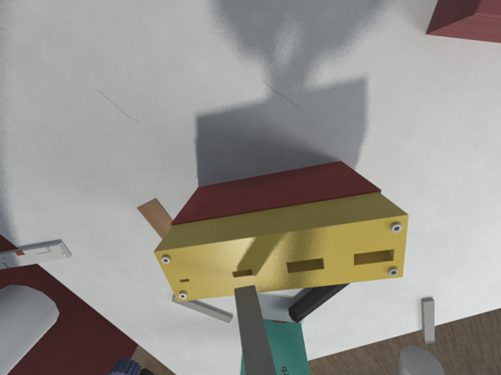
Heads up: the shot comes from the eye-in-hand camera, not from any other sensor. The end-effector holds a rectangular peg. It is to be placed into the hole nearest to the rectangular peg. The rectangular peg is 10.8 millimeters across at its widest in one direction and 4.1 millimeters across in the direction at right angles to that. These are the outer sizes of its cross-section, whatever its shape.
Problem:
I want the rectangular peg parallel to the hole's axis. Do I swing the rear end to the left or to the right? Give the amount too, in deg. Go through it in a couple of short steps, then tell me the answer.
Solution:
Leading end at [244, 288]
30 mm back along its center line: [257, 357]
If it were straight, that would be at [238, 355]
The difference has a component of 19.7 px to the right
At about 2.62 px/mm, that's 19.7 / 2.62 = 7.5 mm
Its rear end leans asin(7.5 / 30) = 14° that way, so its leading end points to the left
Final answer: Left, 14 degrees
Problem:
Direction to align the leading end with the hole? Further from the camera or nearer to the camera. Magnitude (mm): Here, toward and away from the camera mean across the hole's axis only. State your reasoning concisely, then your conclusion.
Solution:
Leading end at [244, 288], hole at [242, 273]
Gap along the axis ≈ 6.3 mm
Pushed straight in, it lands at [245, 278]
Its miss has a component of 4.5 px further from the camera
Scale that way ≈ 1.38 px/mm
Offset = 4.5 / 1.38 = 3.3 mm
Final answer: Nearer, 3.3 mm
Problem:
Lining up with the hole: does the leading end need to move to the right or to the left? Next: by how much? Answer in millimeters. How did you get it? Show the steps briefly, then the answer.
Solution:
Leading end at [244, 288], hole at [242, 273]
Gap along the axis ≈ 6.3 mm
Pushed straight in, it lands at [245, 278]
Its miss has a component of 3.3 px to the right
Scale that way ≈ 1.85 px/mm
Offset = 3.3 / 1.85 = 1.8 mm
Final answer: Left, 1.8 mm
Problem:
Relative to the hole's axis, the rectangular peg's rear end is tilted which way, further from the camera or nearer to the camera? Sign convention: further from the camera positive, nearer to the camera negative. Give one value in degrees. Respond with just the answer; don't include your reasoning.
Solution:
4
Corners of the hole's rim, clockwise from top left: [231, 271], [251, 269], [253, 275], [233, 277]
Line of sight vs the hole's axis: 46 degrees
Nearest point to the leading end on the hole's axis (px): [241, 283]
